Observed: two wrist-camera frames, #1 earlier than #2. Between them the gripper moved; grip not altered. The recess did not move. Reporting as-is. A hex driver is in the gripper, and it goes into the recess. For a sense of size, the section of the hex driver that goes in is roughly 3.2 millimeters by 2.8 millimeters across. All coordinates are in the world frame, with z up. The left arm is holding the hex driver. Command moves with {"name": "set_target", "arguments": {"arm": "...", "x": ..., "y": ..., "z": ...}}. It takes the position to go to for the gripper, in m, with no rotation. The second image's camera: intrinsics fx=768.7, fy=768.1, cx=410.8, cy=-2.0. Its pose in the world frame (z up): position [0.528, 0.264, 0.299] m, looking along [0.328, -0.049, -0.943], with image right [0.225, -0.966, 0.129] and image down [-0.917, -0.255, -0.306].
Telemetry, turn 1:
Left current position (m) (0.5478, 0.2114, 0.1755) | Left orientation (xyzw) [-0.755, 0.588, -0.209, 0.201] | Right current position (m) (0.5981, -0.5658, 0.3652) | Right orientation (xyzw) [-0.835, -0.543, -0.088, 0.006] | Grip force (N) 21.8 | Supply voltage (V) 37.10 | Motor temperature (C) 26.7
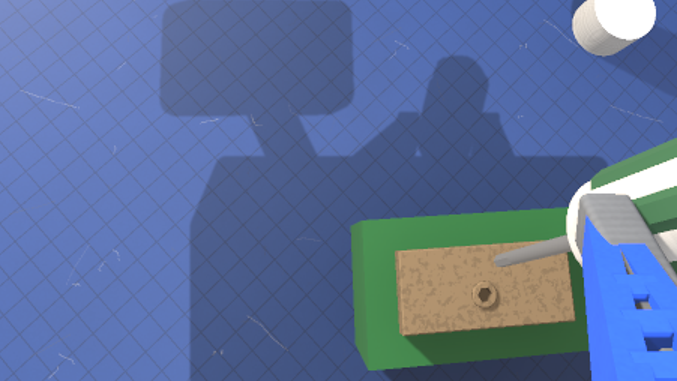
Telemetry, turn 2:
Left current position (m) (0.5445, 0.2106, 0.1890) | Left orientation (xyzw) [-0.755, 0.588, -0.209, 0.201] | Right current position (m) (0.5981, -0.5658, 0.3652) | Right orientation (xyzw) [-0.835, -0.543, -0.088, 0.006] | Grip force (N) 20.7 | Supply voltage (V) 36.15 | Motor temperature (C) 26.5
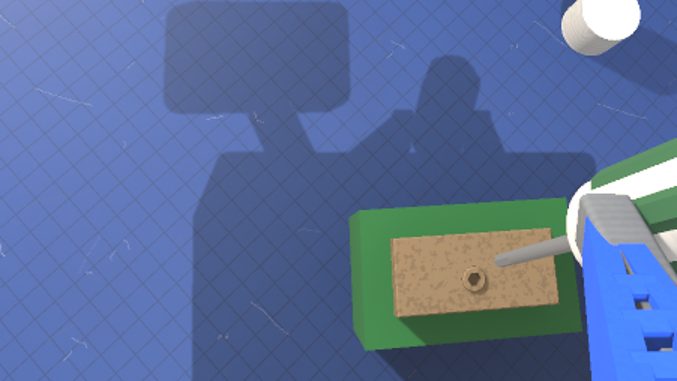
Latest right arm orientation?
[-0.835, -0.543, -0.088, 0.006]
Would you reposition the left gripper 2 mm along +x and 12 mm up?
{"name": "set_target", "arguments": {"arm": "left", "x": 0.5465, "y": 0.2106, "z": 0.2010}}
